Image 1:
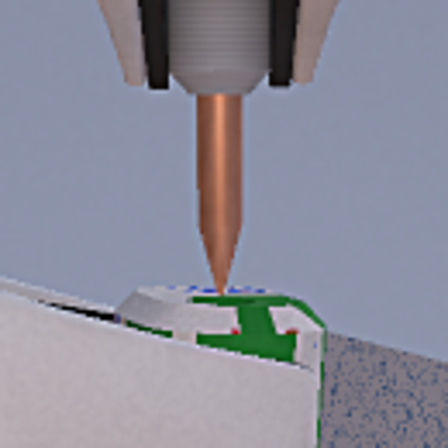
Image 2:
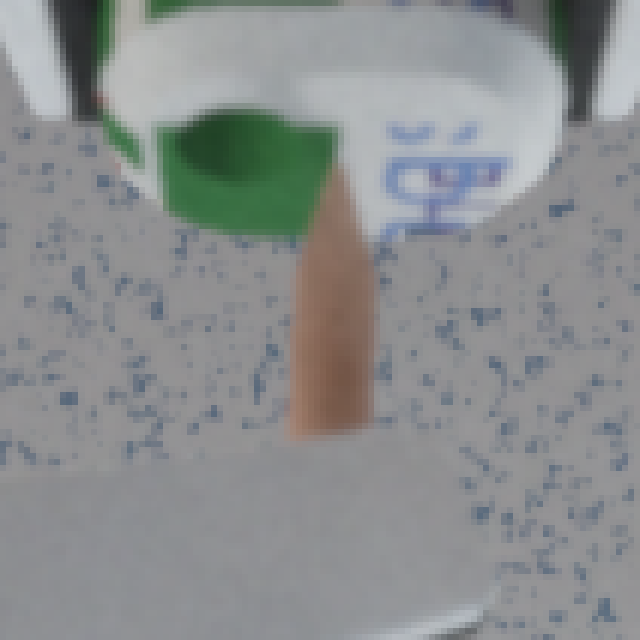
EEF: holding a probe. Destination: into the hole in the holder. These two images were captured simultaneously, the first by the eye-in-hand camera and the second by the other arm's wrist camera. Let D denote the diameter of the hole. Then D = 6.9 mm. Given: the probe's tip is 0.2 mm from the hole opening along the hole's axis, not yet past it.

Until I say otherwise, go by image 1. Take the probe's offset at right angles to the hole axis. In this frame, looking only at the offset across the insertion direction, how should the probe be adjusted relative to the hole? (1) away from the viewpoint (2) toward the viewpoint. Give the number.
2
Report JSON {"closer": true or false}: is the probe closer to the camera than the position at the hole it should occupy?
{"closer": false}
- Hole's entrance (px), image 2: [239, 145]
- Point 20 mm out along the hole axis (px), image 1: [228, 77]
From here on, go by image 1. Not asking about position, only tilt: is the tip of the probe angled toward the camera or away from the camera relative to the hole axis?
Away
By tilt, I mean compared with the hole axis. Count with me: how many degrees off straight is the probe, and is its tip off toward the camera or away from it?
3 degrees, away from the camera.
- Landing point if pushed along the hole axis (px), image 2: [339, 165]
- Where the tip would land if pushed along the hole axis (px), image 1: [220, 295]
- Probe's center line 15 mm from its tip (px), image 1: [219, 135]
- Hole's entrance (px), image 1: [221, 301]
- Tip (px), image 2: [339, 168]
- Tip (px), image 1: [220, 293]
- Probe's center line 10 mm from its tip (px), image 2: [333, 336]
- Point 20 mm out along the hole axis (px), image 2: [237, 501]
